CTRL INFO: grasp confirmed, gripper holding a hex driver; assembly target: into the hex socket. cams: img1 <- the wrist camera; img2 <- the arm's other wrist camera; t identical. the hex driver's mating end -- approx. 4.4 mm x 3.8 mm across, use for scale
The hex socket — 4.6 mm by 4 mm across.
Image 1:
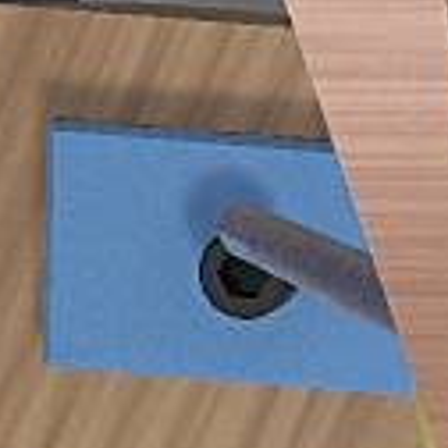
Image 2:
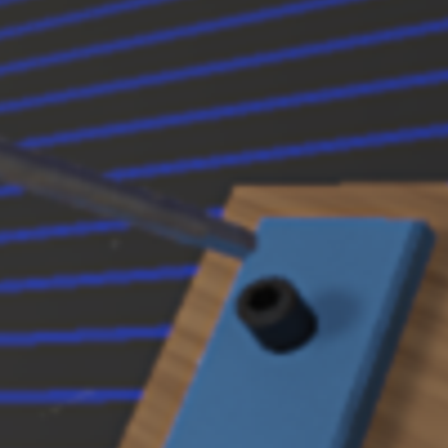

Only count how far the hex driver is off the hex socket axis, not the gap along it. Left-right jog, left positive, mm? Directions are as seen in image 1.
3.0 mm

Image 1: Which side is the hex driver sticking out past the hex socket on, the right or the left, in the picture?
right

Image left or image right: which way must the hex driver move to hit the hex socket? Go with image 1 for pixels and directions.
Image left

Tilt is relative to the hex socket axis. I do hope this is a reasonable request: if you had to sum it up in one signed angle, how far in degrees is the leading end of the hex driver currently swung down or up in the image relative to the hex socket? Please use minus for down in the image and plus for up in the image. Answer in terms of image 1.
+3.2°

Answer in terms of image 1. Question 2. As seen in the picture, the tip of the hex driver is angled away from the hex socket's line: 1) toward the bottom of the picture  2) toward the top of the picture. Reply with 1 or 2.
2

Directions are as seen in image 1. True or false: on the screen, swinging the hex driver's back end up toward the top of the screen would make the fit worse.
False

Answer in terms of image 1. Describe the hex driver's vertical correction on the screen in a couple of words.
Move it down

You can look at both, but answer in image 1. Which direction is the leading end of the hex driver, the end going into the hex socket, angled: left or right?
left
